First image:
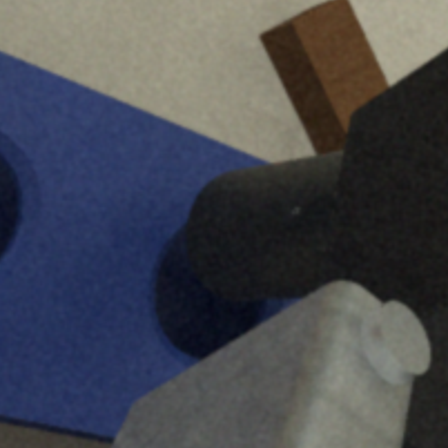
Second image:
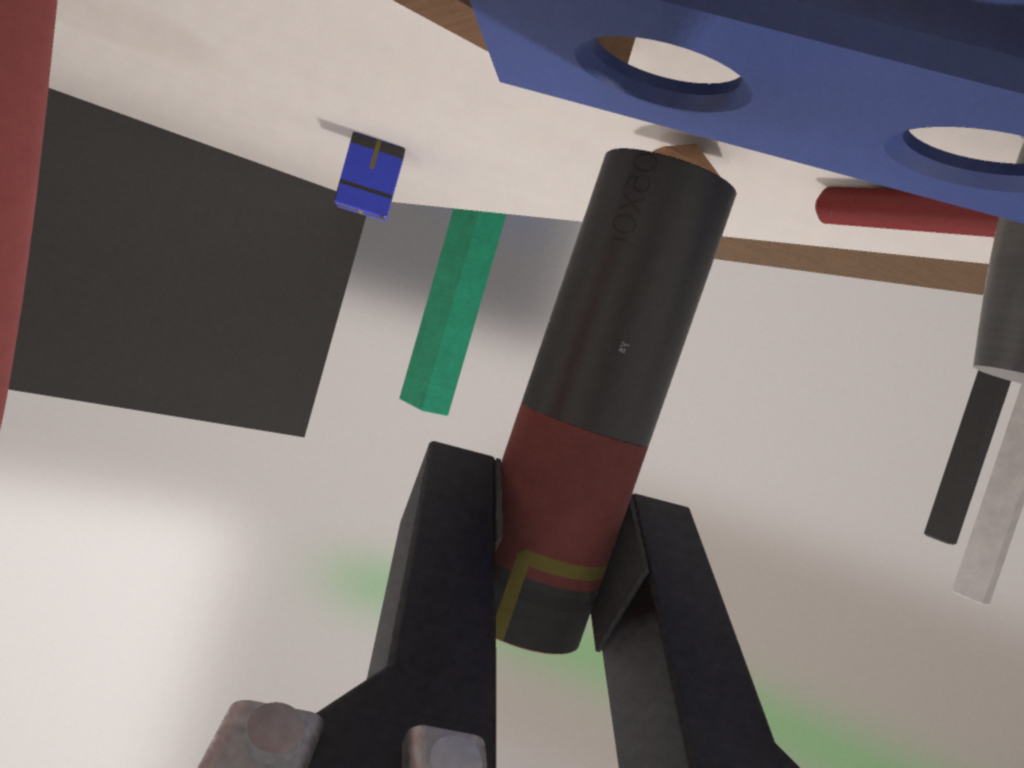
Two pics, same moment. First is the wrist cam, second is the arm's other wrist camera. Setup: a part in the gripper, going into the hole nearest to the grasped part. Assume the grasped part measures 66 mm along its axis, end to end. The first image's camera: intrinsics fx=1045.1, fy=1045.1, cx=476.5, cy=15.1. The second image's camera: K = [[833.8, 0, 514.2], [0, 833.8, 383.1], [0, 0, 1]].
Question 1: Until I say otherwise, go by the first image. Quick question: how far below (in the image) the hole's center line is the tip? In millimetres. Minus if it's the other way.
-7.7
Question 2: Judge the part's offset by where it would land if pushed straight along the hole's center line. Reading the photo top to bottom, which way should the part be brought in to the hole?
Toward the bottom
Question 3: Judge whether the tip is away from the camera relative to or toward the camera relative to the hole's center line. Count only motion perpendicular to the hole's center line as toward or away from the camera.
toward
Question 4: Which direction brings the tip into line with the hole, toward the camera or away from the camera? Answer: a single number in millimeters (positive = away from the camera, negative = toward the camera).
2.0
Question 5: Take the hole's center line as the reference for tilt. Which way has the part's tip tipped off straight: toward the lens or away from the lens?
Toward the lens, by 2°.
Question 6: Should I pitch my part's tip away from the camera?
Yes.
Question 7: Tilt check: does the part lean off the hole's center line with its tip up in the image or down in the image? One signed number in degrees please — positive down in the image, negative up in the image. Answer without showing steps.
-1
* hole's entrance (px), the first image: [219, 291]
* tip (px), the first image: [240, 234]
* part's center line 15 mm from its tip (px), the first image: [306, 227]
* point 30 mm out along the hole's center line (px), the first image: [346, 280]
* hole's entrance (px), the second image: [661, 77]
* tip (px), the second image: [670, 172]
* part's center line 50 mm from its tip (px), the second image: [550, 522]
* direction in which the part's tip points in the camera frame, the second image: [0.32, -0.95, -0.06]
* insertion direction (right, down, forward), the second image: [0.28, -0.96, -0.07]
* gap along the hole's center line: 9.7 mm
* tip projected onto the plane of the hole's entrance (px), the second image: [692, 101]
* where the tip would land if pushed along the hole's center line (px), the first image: [204, 240]
